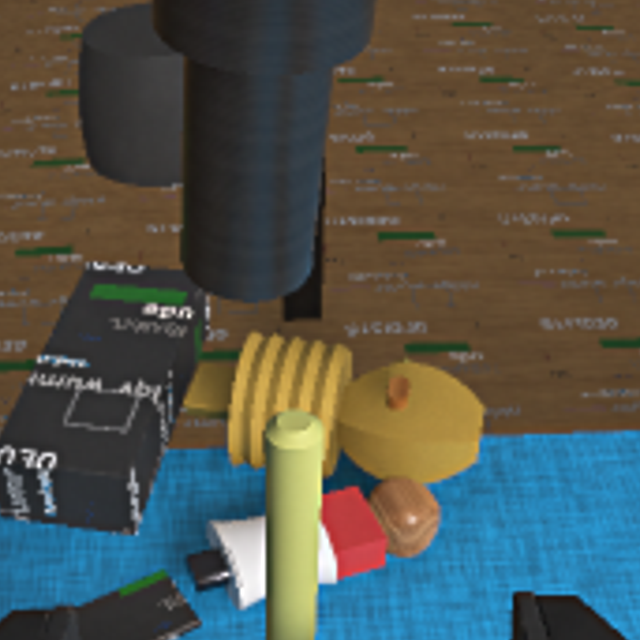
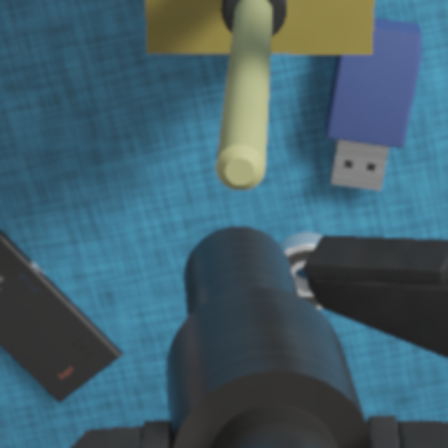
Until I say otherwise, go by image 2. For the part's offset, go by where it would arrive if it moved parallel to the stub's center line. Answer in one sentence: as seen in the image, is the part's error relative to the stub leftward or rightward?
Its error is rightward.

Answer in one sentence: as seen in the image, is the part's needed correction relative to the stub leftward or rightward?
Its needed correction is leftward.

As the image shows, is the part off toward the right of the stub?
Yes

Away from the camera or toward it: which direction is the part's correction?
Toward the camera.

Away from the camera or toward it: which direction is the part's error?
Away from the camera.

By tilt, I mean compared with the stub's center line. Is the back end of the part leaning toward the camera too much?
Yes

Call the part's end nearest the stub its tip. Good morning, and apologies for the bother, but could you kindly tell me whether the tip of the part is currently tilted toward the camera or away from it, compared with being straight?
Away

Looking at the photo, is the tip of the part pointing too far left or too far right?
It's pointing too far left.
